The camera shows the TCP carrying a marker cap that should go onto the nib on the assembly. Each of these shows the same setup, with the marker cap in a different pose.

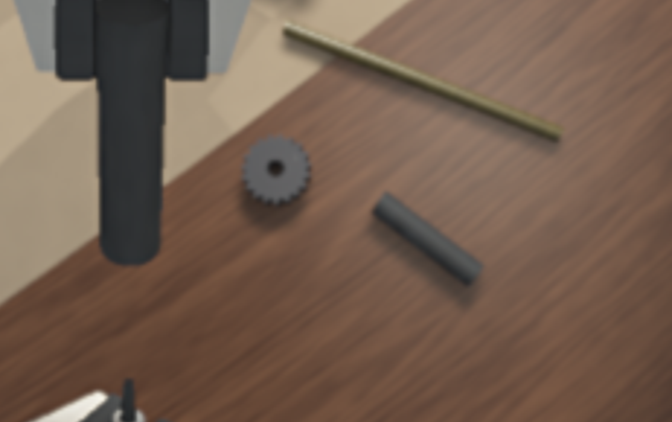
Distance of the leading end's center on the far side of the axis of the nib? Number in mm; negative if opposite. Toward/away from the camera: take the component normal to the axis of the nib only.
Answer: 0.0
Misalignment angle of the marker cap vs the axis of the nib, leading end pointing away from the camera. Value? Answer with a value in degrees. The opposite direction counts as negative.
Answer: 9
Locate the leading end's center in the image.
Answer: (130, 246)
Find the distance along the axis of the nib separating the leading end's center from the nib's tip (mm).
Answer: 29.5

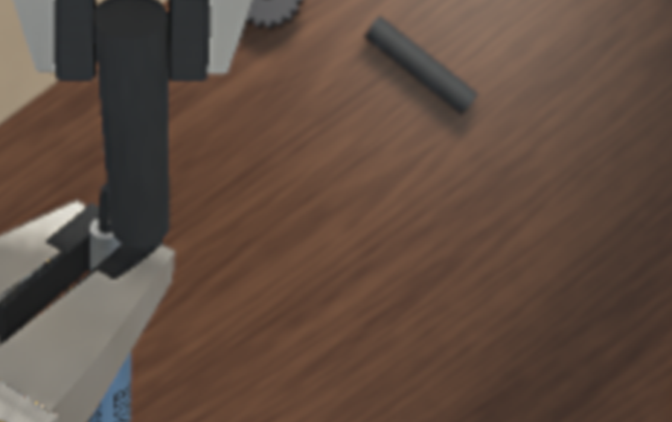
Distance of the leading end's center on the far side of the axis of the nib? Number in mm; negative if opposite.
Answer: -10.8
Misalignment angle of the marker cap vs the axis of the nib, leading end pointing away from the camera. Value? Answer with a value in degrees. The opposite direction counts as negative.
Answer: 8
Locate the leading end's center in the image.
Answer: (140, 225)
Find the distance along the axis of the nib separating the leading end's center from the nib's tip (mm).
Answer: 1.3

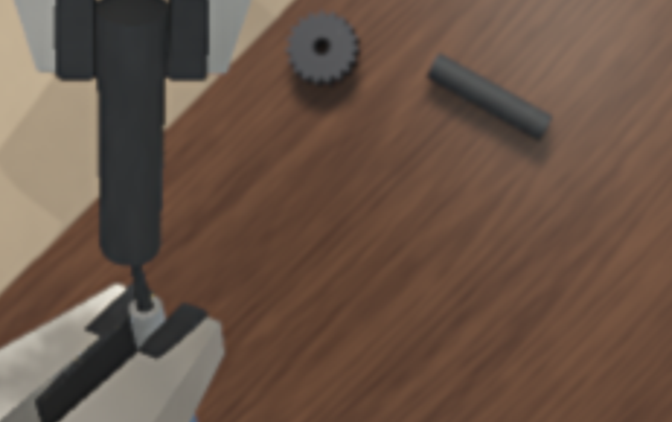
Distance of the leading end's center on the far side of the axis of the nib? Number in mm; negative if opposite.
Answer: -1.3
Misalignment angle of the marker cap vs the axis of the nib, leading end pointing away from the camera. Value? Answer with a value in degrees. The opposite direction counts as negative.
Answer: 7
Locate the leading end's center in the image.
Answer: (130, 246)
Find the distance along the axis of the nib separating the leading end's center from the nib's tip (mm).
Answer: 5.0

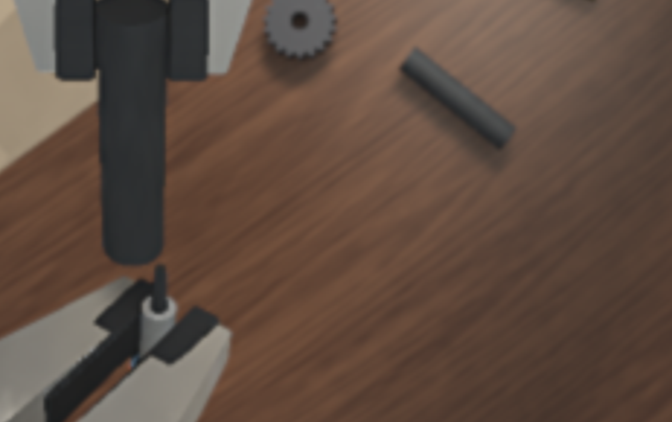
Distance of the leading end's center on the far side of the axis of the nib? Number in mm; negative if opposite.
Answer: 2.1
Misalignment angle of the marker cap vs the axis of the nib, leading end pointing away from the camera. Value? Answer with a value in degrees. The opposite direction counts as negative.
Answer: 0
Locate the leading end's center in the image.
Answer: (133, 246)
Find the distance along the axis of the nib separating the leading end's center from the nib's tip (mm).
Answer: 2.5
